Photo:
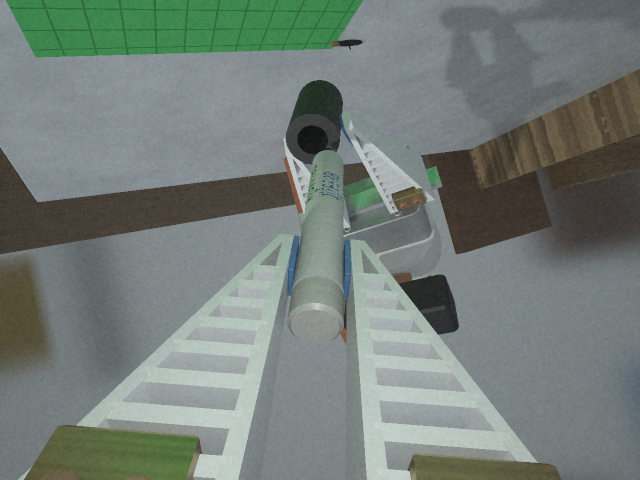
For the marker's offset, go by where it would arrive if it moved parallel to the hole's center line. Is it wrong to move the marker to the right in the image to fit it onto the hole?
Yes

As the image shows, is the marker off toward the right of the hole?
Yes

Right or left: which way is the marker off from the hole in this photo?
It's off to the right.

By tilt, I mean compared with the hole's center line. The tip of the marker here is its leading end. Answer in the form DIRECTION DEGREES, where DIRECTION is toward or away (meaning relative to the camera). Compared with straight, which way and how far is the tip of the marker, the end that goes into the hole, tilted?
away 6

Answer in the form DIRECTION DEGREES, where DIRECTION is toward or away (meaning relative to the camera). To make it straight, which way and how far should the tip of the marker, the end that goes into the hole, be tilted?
toward 6

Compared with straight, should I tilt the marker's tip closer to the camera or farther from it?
Closer to the camera.

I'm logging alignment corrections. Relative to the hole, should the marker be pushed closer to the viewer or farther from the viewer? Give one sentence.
It should be pushed closer to the viewer.

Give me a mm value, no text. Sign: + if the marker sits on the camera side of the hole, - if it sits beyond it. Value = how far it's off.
-1.2
